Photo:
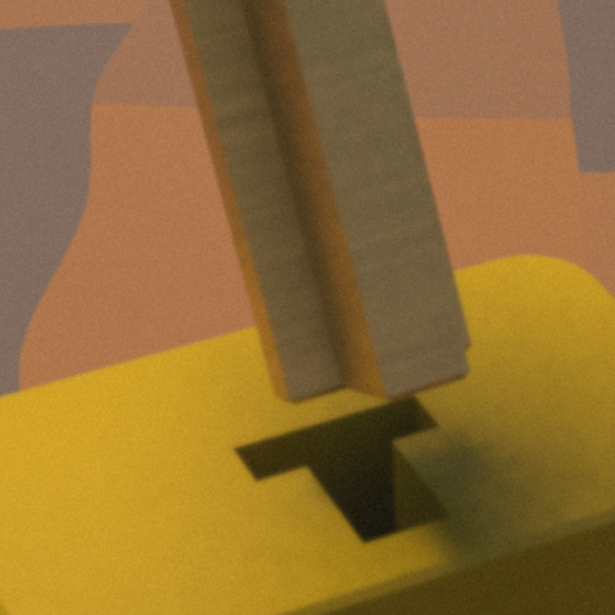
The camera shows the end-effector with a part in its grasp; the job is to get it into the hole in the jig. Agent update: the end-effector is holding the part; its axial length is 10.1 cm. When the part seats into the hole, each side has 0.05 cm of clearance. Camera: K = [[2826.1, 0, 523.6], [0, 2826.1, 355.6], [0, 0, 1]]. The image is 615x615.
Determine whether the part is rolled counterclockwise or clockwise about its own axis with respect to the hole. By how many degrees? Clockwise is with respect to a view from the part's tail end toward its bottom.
Clockwise, 2°
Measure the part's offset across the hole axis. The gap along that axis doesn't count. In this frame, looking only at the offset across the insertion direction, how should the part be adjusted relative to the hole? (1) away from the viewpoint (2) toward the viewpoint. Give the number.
1
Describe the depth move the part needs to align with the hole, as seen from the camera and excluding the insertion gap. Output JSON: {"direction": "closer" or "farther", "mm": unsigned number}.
{"direction": "farther", "mm": 2.5}
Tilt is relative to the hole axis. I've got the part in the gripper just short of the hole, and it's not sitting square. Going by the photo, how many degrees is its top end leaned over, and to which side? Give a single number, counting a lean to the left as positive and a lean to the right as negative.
12°
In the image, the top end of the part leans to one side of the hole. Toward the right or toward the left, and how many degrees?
Toward the left, 12°
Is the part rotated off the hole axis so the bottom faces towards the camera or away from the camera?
Towards
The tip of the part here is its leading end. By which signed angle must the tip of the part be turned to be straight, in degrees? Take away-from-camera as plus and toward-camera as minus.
+25°
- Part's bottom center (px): (397, 382)
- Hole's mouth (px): (365, 474)
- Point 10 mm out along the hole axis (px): (361, 404)
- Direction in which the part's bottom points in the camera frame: [0.24, 0.96, 0.17]
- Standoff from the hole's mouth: 14.7 mm
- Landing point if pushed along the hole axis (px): (401, 485)
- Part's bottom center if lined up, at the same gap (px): (360, 371)
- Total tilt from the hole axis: 28°
